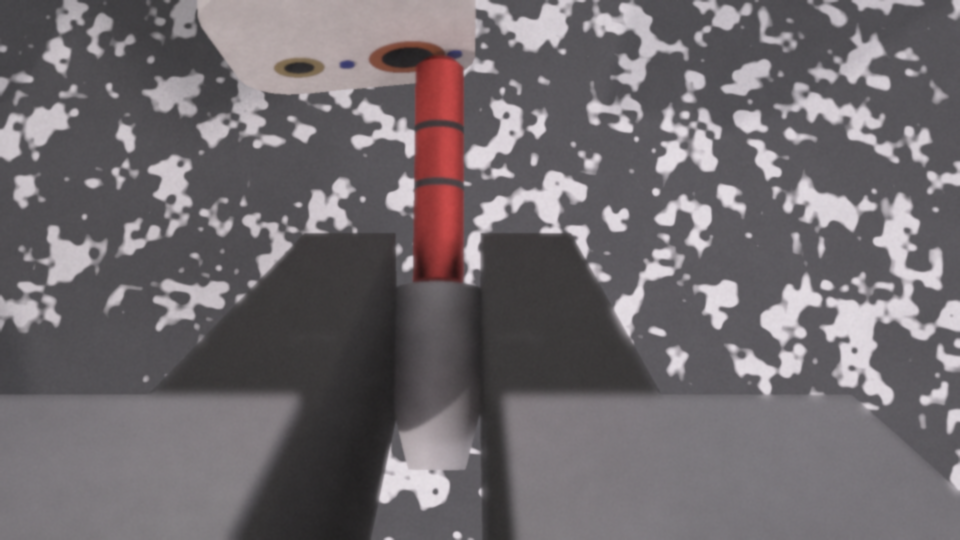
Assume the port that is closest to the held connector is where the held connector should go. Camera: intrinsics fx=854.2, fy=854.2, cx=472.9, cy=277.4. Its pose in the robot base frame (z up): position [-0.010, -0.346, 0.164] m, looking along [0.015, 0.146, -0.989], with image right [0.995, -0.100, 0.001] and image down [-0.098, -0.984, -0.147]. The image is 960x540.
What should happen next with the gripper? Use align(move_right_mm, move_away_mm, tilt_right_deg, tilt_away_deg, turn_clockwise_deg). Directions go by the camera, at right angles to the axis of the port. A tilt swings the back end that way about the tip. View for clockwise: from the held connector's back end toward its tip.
align(-4.2, 0.0, 6, 2, 0)
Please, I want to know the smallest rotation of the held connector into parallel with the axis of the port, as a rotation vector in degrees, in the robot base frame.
[2, 0, 6]
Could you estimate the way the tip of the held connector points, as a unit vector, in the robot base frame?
[0.10, 0.99, -0.04]
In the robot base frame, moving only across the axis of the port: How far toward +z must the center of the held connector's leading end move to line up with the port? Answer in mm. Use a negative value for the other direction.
0
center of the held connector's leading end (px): [439, 62]
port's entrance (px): [407, 57]
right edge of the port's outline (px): [433, 55]
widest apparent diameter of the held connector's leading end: 34 px
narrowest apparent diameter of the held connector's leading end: 15 px
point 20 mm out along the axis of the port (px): [421, 206]
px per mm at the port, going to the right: 7.7
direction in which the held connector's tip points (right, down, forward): [0.00, -0.98, 0.18]
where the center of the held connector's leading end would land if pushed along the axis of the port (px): [439, 54]
